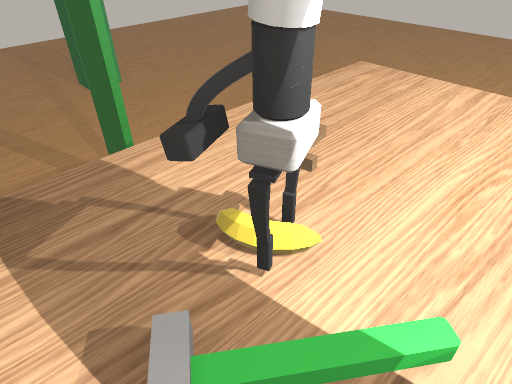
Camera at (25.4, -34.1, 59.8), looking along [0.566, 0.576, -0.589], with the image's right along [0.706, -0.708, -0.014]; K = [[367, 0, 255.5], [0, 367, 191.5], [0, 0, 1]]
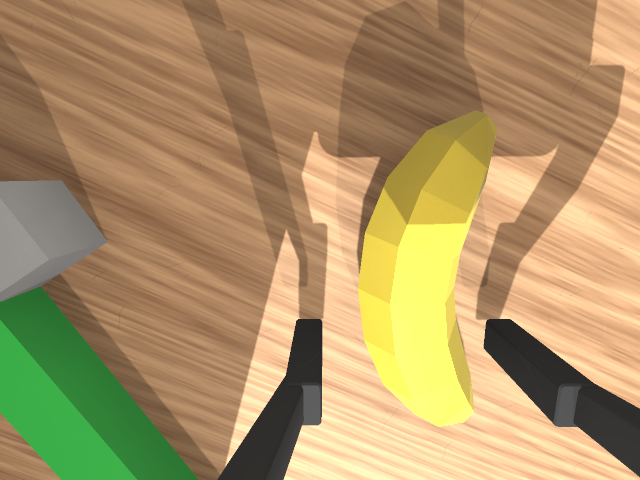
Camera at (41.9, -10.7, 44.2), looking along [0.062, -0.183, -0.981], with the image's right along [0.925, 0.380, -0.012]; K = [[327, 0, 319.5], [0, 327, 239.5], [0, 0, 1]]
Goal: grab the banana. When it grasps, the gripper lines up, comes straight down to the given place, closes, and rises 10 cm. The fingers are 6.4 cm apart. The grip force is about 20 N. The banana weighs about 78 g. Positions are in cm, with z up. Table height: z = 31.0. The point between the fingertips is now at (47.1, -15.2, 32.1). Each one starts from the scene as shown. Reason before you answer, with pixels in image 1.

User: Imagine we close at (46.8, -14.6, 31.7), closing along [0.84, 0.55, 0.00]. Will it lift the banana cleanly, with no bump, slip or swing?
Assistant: Open fingertips: (265, 265) and (275, 224)
Their height above the table: 0.7 cm
Way in: clear.
The fingers overlap it by 2.4 cm from their tips.
Width at the pads: 3.5 cm
Once gripped, the pads press on it head-on.
Weight: about 78 g
Center of mass: (261, 231), 1.6 cm horizontally from the middle of where it's gripped
The pads can hold that.
Answer: Yes.

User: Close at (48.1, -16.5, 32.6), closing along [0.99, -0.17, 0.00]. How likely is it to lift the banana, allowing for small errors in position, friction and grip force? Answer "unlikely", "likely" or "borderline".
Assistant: Open fingertips: (268, 253) and (314, 228)
Their height above the table: 1.6 cm
Way in: clear.
The fingers overlap it by 1.4 cm from their tips.
They meet a corner or a slope.
That's too steep for friction to hold.
Answer: unlikely

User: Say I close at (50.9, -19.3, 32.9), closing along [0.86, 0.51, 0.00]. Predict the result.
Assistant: Open fingertips: (327, 259) and (332, 218)
Their height above the table: 1.9 cm
Way in: clear.
Between the pads: nothing. They close 1.4 cm to the side of it.
Answer: The fingers miss it, and close on air.

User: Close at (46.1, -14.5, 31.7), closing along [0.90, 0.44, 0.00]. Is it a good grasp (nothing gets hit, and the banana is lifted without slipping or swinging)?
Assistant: Open fingertips: (257, 268) and (274, 228)
Their height above the table: 0.7 cm
Way in: clear.
The fingers overlap it by 2.4 cm from their tips.
Width at the pads: 3.4 cm
Once gripped, the pads press on it head-on.
Weight: about 78 g
Center of mass: (261, 231), 1.2 cm horizontally from the middle of where it's gripped
The pads can hold that.
Answer: Yes

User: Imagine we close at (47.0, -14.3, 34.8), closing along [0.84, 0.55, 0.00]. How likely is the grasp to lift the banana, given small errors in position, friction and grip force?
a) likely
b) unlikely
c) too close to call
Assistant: Open fingertips: (264, 240) and (275, 201)
Their height above the table: 3.8 cm
Way in: clear.
Between the pads: nothing. They close 0.7 cm short of it.
Answer: b

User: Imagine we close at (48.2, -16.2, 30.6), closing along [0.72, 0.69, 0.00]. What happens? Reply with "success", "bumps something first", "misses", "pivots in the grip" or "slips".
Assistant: Open fingertips: (292, 274) and (288, 232)
Their height above the table: -0.4 cm
Way in: a finger hits the table at (283, 228).
Answer: bumps something first

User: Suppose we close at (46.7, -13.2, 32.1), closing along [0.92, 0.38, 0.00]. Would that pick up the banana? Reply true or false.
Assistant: Open fingertips: (249, 254) and (271, 217)
Their height above the table: 1.1 cm
Way in: clear.
The fingers overlap it by 1.9 cm from their tips.
Width at the pads: 3.6 cm
Once gripped, the pads press on it head-on.
Weight: about 78 g
Center of mass: (261, 231), 0.7 cm horizontally from the middle of where it's gripped
The pads can hold that.
Answer: true

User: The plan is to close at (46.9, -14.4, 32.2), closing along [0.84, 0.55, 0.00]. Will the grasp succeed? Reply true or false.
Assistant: Open fingertips: (264, 260) and (275, 220)
Their height above the table: 1.2 cm
Way in: clear.
The fingers overlap it by 1.9 cm from their tips.
Width at the pads: 3.5 cm
Once gripped, the pads press on it head-on.
Weight: about 78 g
Center of mass: (261, 231), 1.5 cm horizontally from the middle of where it's gripped
The pads can hold that.
Answer: true
